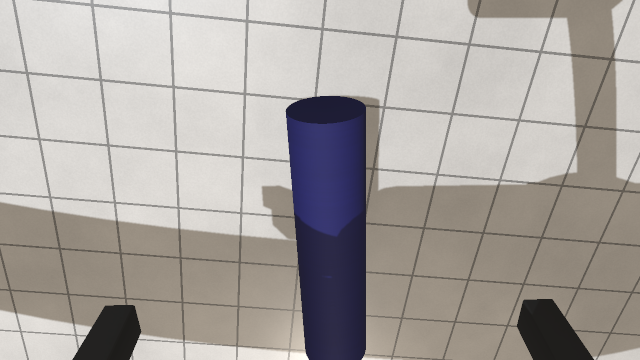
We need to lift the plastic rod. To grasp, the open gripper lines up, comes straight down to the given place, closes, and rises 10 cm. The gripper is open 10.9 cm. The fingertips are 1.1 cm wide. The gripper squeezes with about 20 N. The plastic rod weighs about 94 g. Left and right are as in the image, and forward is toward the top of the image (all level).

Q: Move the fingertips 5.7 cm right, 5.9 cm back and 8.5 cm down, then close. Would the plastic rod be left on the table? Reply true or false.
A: true

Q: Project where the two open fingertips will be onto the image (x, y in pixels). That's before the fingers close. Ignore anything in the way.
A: [328, 282] and [546, 279]

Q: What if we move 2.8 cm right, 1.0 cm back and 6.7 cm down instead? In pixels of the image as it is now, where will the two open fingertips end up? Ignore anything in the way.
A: [260, 220] and [520, 216]

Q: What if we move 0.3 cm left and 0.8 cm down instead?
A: [136, 299] and [499, 294]

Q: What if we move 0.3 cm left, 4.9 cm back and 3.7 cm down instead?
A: [182, 343] and [454, 339]
